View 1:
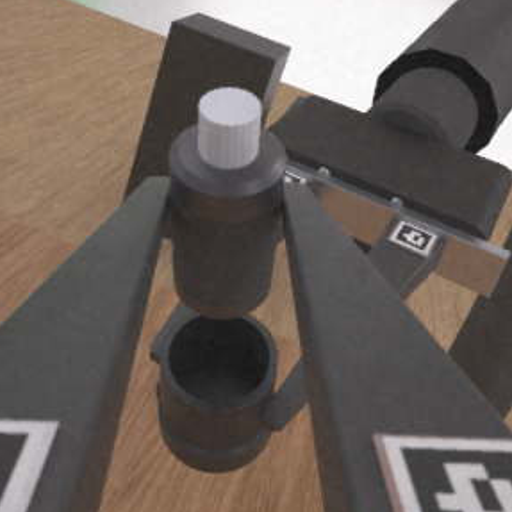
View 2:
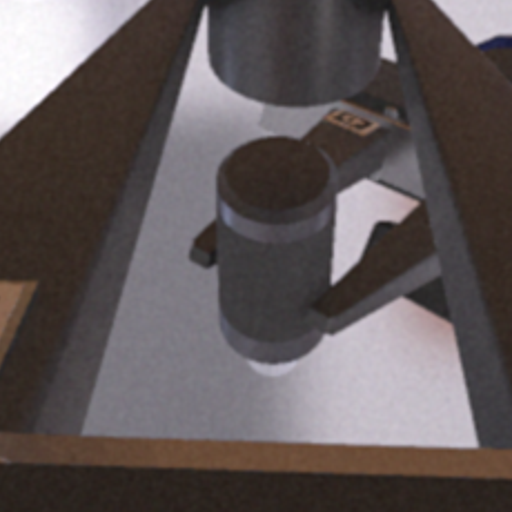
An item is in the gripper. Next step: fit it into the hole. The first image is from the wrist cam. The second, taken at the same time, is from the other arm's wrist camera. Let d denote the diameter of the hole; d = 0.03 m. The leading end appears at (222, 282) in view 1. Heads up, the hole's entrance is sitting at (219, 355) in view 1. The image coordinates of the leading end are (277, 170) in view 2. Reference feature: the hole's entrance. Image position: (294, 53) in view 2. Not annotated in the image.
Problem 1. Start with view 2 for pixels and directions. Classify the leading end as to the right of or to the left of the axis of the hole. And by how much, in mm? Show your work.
Leading end at (277, 170), hole at (294, 53)
Gap along the axis ≈ 27.5 mm
Pushed straight in, it lands at (280, 66)
Its miss has a component of 13.4 px left
Scale that way ≈ 4.96 px/mm
Offset = 13.4 / 4.96 = 2.7 mm
=> 2.7 mm left
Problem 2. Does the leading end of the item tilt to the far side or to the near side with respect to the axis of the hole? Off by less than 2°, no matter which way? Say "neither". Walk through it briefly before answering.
Leading end at (277, 170)
50 mm back along its center line: (273, 325)
If it were straight, that would be at (273, 325)
The difference has a component of 0.1 px to the far side
At about 3.62 px/mm, that's 0.1 / 3.62 = 0.0 mm
Its back end leans asin(0.0 / 50) = 0° that way
=> neither
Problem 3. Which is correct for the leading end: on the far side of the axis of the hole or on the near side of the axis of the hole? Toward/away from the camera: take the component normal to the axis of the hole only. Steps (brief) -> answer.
View 2: leading end at (277, 170), hole at (294, 53)
View 1: leading end at (222, 282), hole at (219, 355)
Let g be the gap along the axis, d the offset away from view 2's camera, and s the offset to the right in view 2
s ≈ -2.7 mm
In view 2 it looks 25.1 mm out along the axis: 0.81 g - 0.58 d - 0.01 s = 25.1
In view 1 it looks 0.0 mm across the axis (right is positive): -0.51 d + 0.86 s = 0.0
Solving: g = 27.7 mm, d = -4.6 mm
=> near side
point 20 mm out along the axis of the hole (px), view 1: (220, 315)
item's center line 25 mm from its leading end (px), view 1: (225, 219)
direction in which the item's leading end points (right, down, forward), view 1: [-0.04, 0.74, 0.67]
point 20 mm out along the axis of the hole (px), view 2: (291, 129)
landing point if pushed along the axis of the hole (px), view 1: (219, 339)
